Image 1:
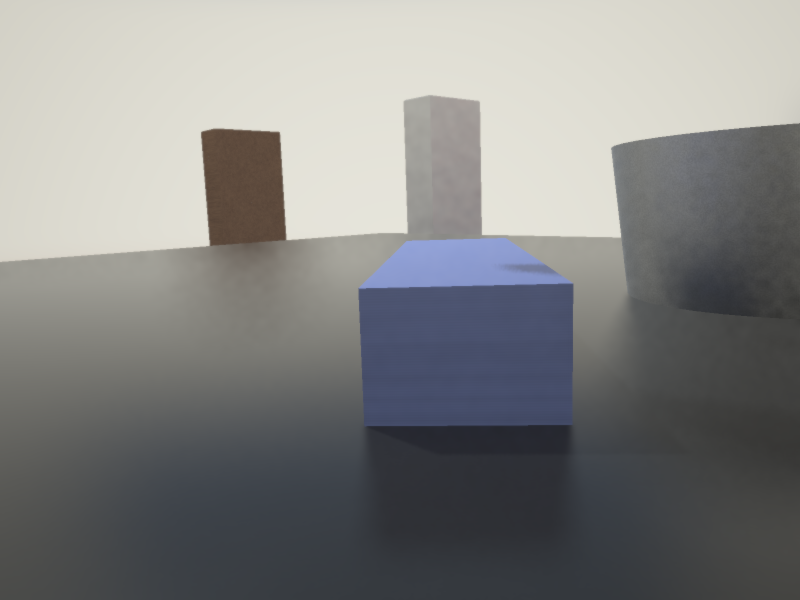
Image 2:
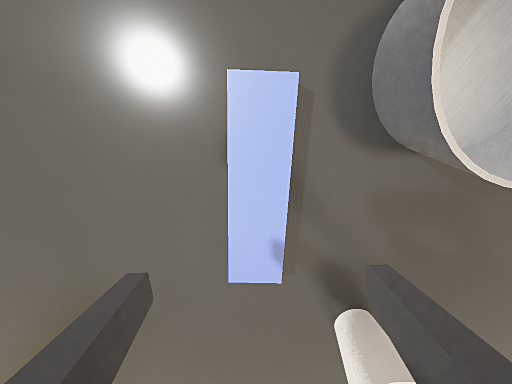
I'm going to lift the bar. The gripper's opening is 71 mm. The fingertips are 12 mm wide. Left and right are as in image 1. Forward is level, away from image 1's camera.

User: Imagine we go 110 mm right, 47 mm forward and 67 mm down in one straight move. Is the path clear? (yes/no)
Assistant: yes
